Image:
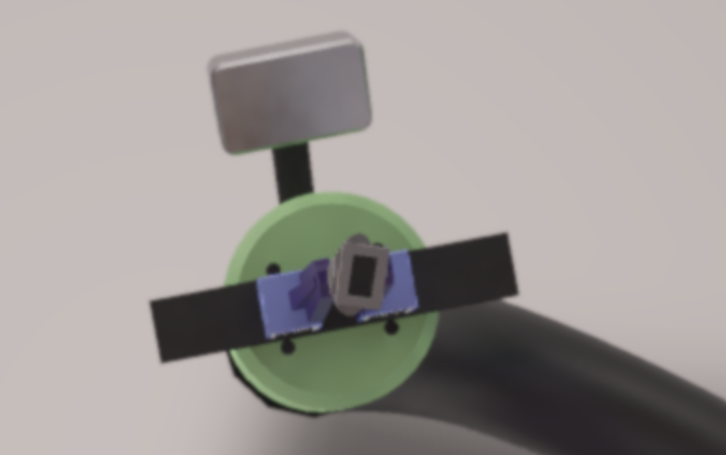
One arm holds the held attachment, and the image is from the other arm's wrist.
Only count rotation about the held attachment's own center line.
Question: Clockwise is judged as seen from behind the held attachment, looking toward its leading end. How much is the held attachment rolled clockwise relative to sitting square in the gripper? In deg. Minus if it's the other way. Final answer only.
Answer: -18
